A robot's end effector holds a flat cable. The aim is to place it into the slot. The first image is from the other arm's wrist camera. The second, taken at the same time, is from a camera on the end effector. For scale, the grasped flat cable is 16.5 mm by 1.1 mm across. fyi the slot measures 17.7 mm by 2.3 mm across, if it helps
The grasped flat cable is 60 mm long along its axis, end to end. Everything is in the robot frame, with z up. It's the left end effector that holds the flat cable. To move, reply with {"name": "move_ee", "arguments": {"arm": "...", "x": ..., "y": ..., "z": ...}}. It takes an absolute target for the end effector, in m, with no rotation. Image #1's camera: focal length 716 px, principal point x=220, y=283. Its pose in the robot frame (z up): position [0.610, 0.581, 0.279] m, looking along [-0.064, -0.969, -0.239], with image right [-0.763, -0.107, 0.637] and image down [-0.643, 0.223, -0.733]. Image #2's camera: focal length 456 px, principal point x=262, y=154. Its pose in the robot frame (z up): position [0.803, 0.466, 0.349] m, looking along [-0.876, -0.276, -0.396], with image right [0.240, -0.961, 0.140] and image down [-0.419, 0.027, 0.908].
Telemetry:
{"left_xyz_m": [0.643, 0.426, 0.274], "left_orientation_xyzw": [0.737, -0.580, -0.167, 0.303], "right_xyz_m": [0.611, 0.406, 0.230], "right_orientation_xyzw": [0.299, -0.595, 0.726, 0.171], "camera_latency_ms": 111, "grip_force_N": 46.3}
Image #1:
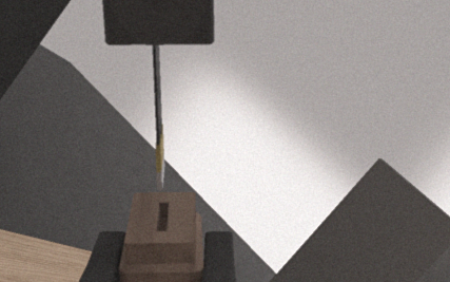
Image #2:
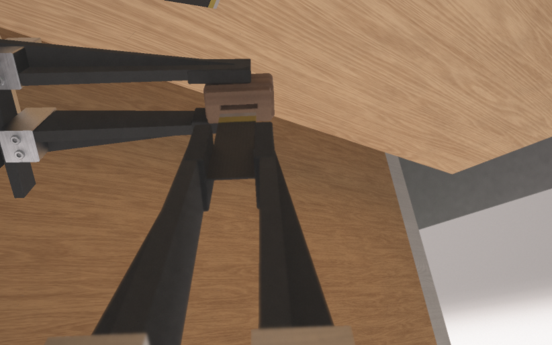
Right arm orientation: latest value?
[0.299, -0.595, 0.726, 0.171]
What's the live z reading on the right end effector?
0.230 m
